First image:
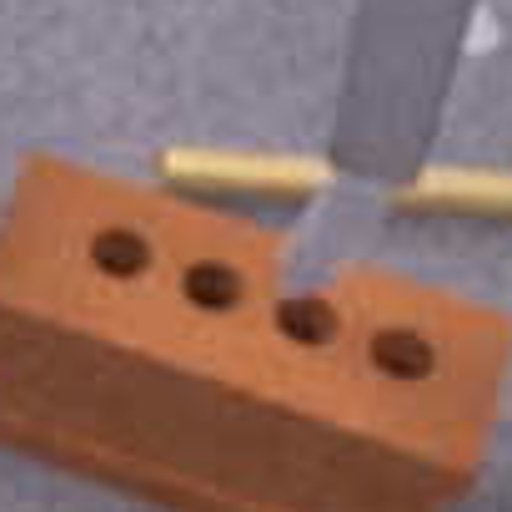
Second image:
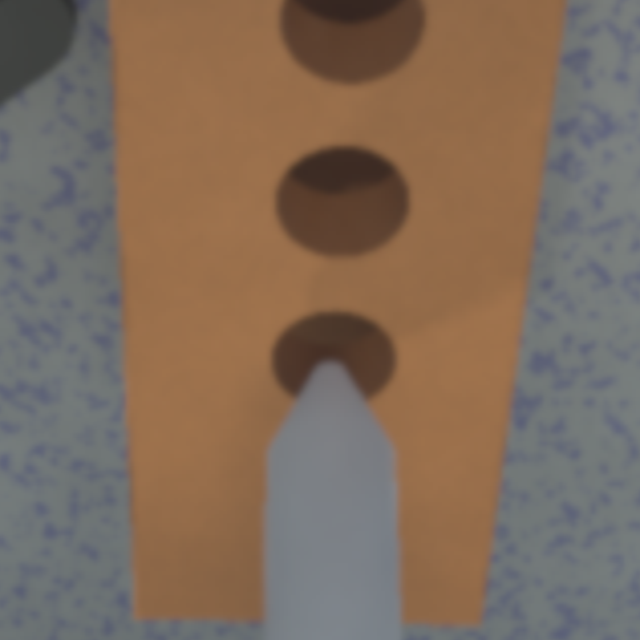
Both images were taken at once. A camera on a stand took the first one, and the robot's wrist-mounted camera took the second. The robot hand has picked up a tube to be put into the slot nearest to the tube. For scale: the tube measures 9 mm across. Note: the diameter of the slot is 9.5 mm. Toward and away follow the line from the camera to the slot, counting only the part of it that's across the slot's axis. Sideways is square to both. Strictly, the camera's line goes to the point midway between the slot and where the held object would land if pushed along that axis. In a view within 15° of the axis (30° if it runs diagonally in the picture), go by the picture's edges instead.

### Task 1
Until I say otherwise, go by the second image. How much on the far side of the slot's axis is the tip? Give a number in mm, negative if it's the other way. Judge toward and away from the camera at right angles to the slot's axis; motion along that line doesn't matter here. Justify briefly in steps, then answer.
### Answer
The second image: tip at [330, 372], slot at [333, 360]
The first image: tip at [291, 293], slot at [306, 319]
Let g be the gap along the axis, d the offset away from the second image's camera, and s the offset to the right in the second image
s ≈ -0.3 mm
In the second image it looks 0.9 mm out along the axis: 0.64 g + 0.77 d = 0.9
In the first image it looks -3.2 mm across the axis (right is positive): 1.0 d - 0.09 s = -3.2
Solving: g = 5.3 mm, d = -3.2 mm
So: -3.2

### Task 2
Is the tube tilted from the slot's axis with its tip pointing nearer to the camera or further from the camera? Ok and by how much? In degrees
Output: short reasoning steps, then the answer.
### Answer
Tip at [330, 372]
20 mm back along its center line: [332, 597]
If it were straight, that would be at [333, 570]
The difference has a component of 28.2 px further from the camera
At about 10.56 px/mm, that's 28.2 / 10.56 = 2.7 mm
Its back end leans asin(2.7 / 20) = 8° that way, so its tip points nearer to the camera
So: 8° nearer

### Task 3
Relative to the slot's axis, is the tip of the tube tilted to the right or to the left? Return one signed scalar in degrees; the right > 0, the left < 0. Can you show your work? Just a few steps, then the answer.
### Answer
Tip at [330, 372]
20 mm back along its center line: [332, 597]
If it were straight, that would be at [333, 570]
The difference has a component of 1.4 px to the left
At about 15.21 px/mm, that's 1.4 / 15.21 = 0.1 mm
Its back end leans asin(0.1 / 20) = 0° that way
So: 0
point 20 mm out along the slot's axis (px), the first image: [337, 238]
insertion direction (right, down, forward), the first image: [-0.03, 0.64, 0.77]
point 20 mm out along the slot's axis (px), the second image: [337, 549]
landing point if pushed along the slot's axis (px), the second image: [329, 326]
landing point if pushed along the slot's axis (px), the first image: [284, 314]

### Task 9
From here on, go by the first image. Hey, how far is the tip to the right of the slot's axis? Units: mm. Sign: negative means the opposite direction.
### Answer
-3.2
